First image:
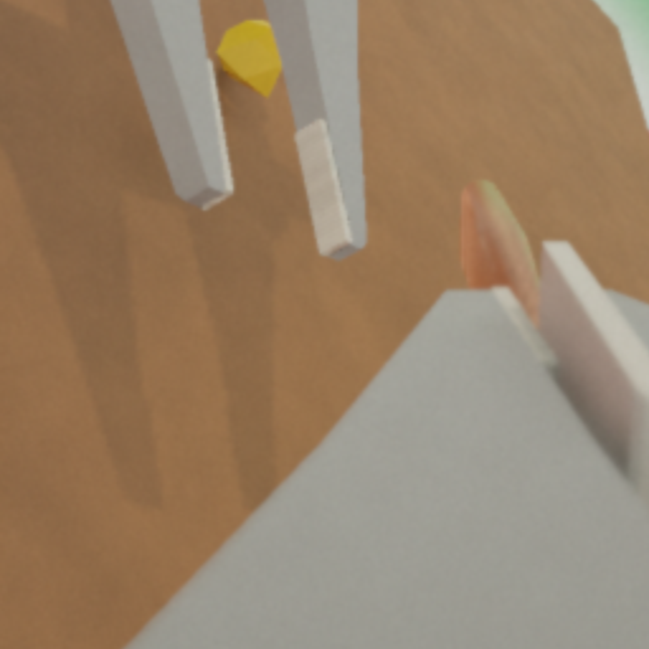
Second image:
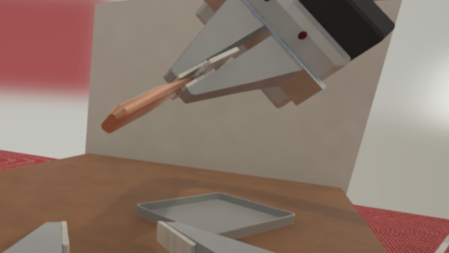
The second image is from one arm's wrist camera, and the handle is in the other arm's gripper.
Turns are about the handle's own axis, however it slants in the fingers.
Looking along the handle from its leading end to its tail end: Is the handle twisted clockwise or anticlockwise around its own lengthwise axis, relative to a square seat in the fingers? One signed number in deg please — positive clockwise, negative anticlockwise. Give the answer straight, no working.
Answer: -1
